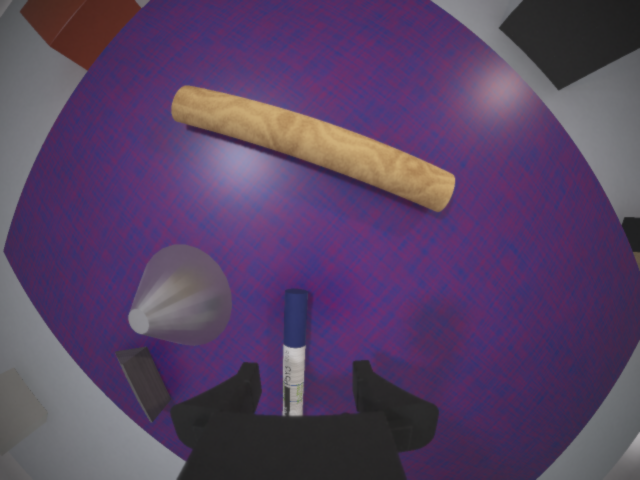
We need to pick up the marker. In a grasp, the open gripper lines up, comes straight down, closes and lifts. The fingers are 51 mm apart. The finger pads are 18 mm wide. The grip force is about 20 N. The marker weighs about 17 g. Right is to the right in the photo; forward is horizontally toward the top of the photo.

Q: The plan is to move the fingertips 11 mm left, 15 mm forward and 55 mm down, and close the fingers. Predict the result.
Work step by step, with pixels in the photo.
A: Open fingertips: [258, 321] and [329, 320]
Their height above the table: 7 mm
Way in: clear.
The fingers overlap it by 9 mm from their tips.
Width at the pads: 17 mm
Once gripped, the pads press on it head-on.
Weight: about 17 g
Center of mass: [293, 377], 47 mm horizontally from the middle of where it's gripped
The pads can hold that.
Answer: It's held firmly, and lifts cleanly.

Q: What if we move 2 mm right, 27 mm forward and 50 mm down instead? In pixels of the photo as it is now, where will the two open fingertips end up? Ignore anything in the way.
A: [275, 308] and [348, 305]

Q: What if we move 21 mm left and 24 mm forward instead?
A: [220, 337] and [314, 337]

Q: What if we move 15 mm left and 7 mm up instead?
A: [230, 382] and [324, 383]
